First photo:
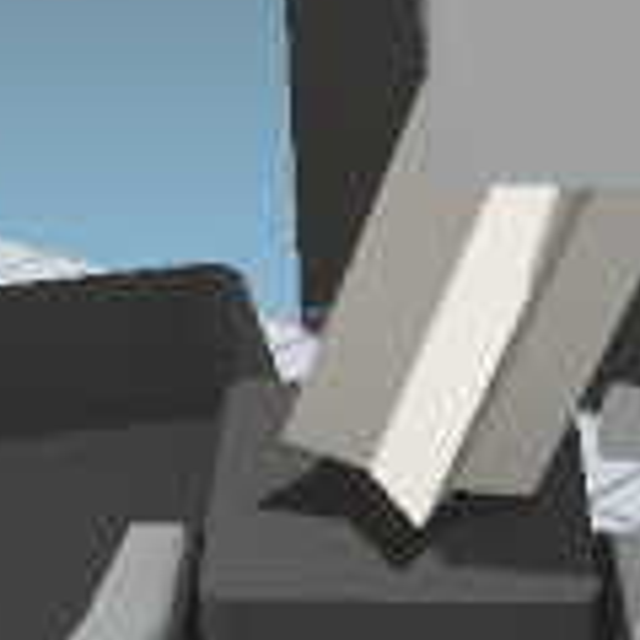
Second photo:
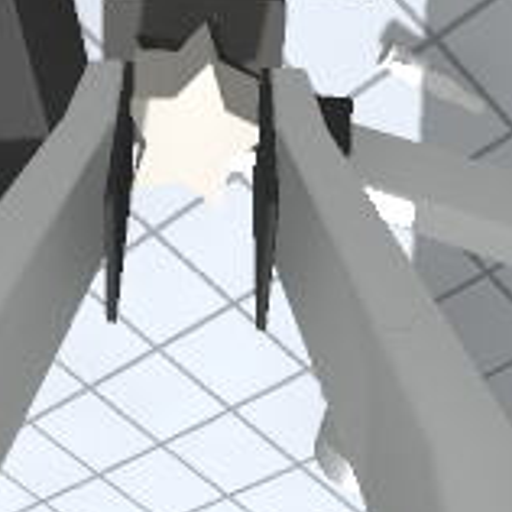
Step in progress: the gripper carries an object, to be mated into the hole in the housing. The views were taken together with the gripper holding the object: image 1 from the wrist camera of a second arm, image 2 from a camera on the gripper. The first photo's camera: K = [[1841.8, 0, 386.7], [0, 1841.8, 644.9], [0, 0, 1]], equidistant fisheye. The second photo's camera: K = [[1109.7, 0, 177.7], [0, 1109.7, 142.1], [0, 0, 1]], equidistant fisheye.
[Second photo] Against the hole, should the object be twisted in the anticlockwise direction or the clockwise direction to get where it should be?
clockwise
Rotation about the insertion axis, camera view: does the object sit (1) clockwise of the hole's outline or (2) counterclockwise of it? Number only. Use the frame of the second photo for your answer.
2
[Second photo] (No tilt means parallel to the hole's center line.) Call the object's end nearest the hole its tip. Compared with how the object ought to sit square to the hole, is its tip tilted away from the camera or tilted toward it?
Away from the camera
